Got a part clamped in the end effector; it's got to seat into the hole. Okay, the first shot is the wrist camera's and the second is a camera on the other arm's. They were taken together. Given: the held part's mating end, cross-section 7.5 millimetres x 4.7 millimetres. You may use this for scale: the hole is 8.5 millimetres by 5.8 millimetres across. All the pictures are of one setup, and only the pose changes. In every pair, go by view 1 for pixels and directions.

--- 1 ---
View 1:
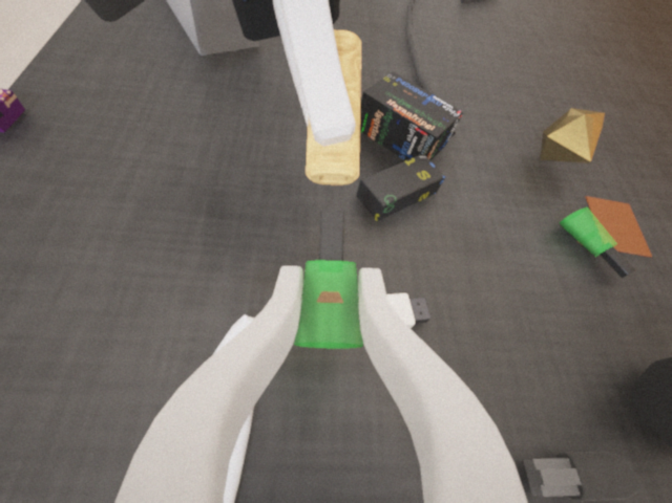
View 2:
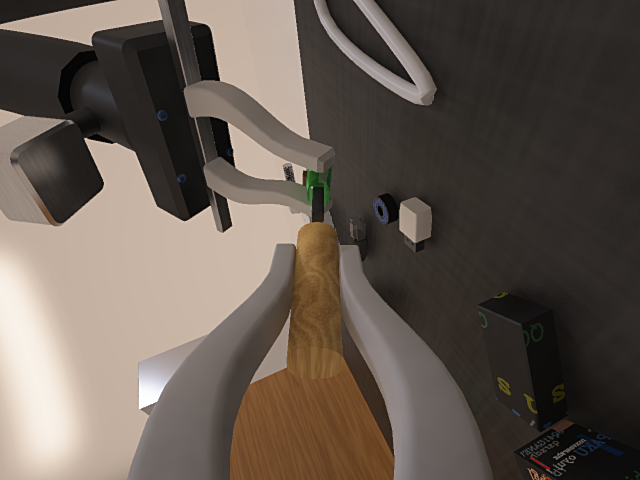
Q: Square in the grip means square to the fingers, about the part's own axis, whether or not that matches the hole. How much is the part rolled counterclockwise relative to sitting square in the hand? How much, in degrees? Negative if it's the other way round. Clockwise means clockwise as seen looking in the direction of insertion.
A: 0

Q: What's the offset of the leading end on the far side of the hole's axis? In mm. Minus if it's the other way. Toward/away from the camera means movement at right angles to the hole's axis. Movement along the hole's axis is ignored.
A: 0

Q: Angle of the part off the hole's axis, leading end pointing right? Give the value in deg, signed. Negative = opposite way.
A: 0

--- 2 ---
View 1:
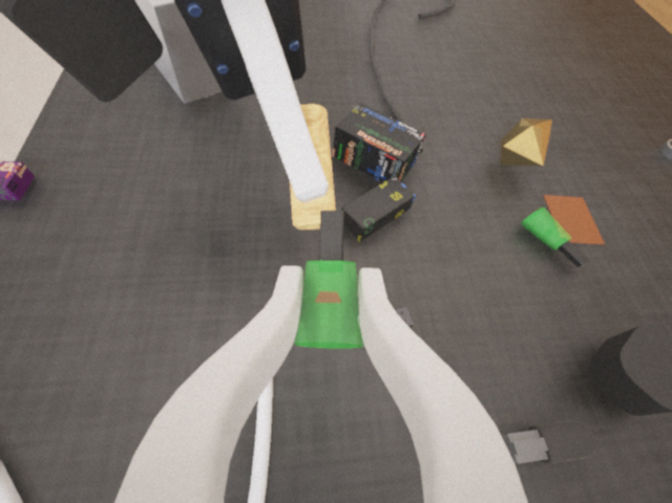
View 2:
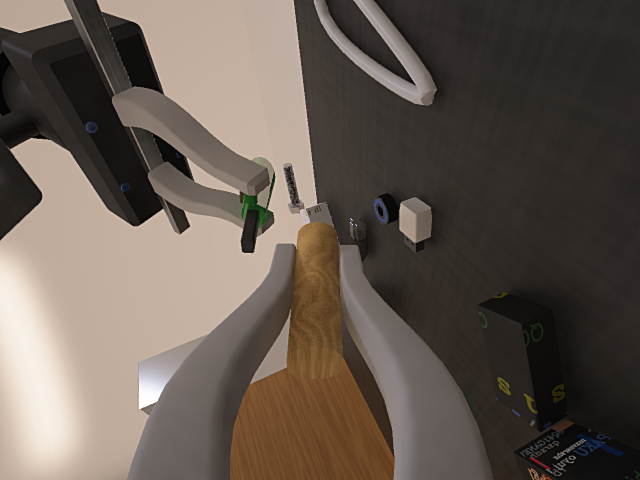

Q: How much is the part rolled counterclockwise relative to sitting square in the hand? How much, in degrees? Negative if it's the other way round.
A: +4

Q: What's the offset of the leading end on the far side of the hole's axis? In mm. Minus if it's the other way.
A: -26

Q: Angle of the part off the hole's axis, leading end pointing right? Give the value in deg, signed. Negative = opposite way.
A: +6

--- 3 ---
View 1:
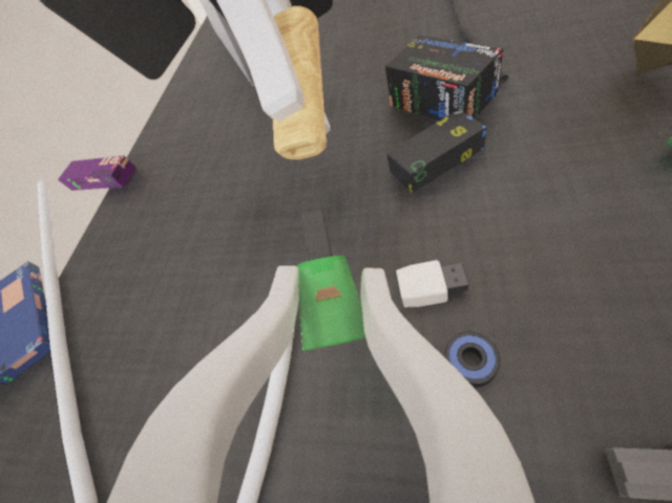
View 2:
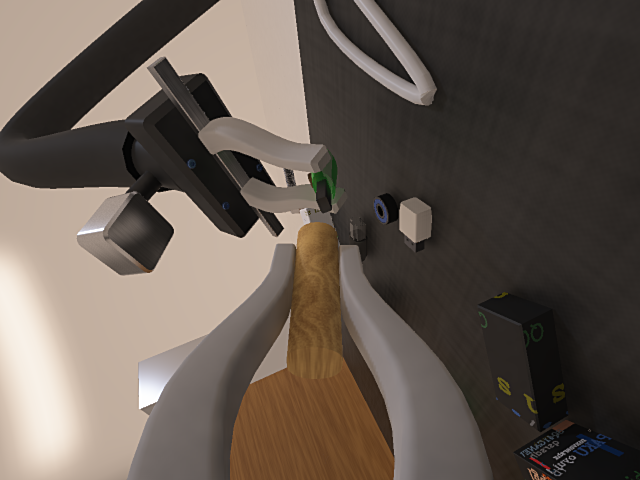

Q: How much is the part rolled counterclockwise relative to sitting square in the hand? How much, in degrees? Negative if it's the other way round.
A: +1

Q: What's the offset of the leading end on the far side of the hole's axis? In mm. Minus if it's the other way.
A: +2

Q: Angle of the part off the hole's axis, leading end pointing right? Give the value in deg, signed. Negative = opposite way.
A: -7

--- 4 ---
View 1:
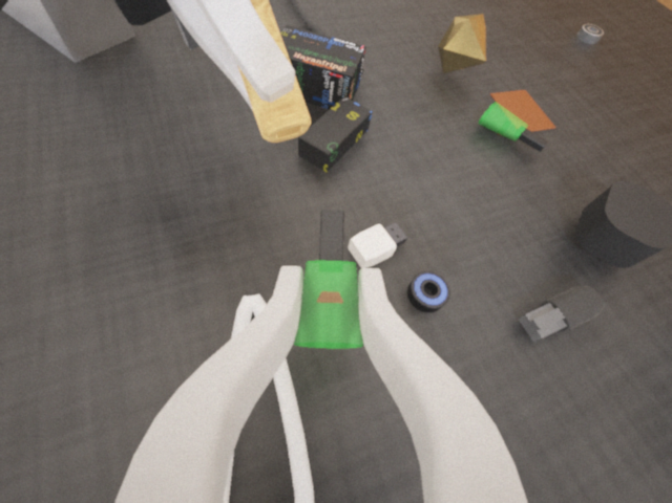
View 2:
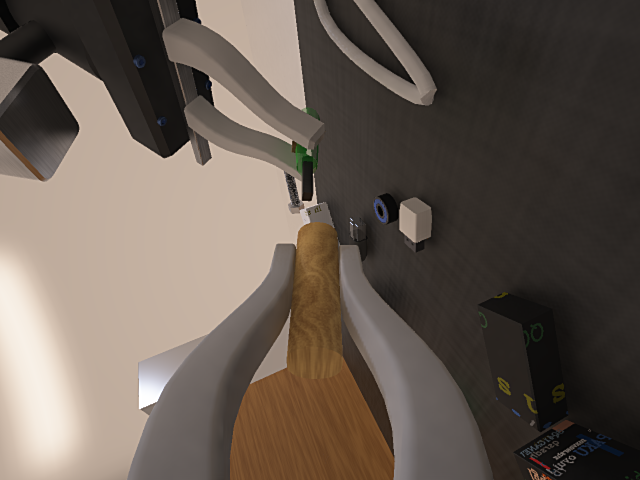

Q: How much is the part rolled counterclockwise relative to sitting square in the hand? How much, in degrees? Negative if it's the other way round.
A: 0

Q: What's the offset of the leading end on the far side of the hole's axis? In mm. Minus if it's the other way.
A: -4

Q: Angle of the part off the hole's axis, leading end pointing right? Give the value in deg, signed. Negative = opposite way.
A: +21

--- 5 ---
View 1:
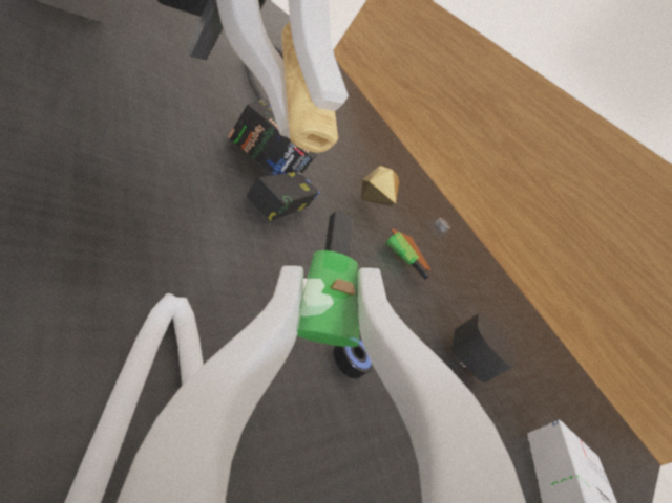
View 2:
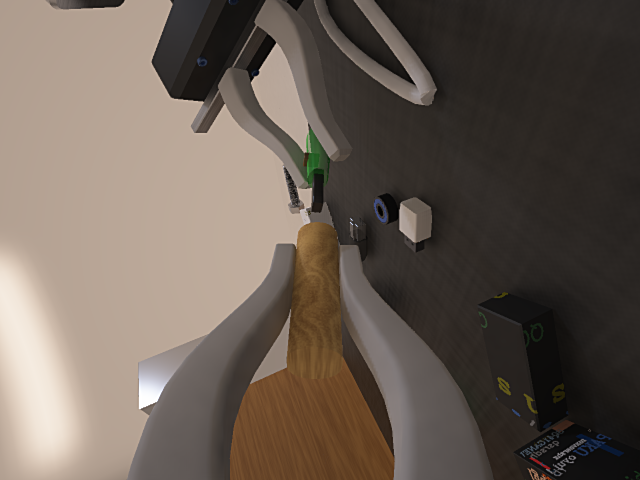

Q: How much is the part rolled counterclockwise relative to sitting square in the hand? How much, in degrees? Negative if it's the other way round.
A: -31

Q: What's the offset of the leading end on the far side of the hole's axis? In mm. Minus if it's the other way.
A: +5

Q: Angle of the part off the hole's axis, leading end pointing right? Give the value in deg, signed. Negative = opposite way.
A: +12
